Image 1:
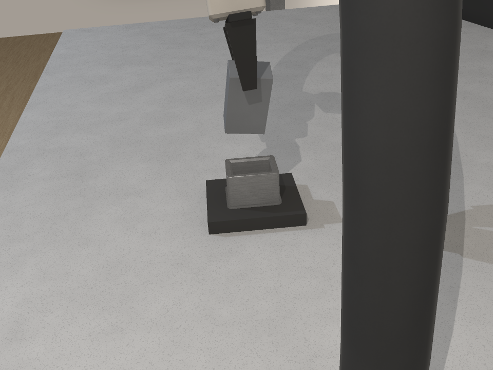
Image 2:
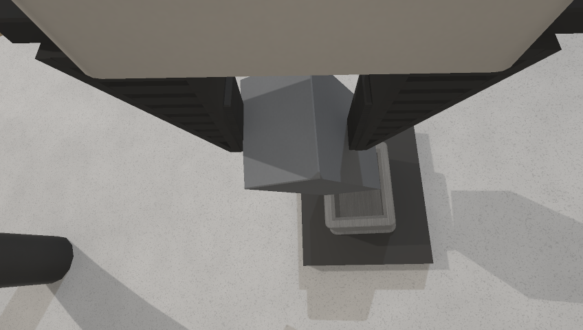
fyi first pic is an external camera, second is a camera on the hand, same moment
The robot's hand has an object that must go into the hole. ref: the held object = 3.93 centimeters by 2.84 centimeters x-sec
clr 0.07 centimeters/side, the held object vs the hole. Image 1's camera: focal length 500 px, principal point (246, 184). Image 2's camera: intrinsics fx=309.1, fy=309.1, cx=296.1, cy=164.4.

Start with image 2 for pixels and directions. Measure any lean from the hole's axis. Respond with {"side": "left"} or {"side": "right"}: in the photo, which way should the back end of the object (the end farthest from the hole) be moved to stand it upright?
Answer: {"side": "right"}

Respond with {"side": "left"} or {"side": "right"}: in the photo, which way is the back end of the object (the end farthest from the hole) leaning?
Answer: {"side": "left"}

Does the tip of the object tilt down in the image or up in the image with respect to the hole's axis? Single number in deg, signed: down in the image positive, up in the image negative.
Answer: -7.2

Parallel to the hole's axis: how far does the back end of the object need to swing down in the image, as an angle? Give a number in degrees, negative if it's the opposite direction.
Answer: -7.2

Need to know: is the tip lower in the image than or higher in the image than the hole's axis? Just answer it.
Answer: higher
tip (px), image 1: (243, 125)
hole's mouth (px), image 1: (251, 165)
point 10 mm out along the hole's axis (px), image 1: (250, 157)
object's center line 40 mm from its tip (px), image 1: (247, 91)
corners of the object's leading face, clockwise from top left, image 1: (223, 115), (261, 116), (264, 134), (224, 133)
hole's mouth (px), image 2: (356, 184)
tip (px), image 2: (348, 153)
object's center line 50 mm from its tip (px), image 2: (298, 133)
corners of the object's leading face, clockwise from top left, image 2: (319, 122), (371, 109), (380, 189), (326, 195)
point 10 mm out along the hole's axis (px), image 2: (355, 180)
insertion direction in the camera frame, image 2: [0.24, 0.27, 0.93]
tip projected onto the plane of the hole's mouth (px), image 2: (354, 175)
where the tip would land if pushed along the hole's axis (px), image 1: (245, 166)

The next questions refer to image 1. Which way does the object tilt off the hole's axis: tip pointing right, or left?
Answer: left

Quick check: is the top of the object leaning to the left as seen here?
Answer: No.
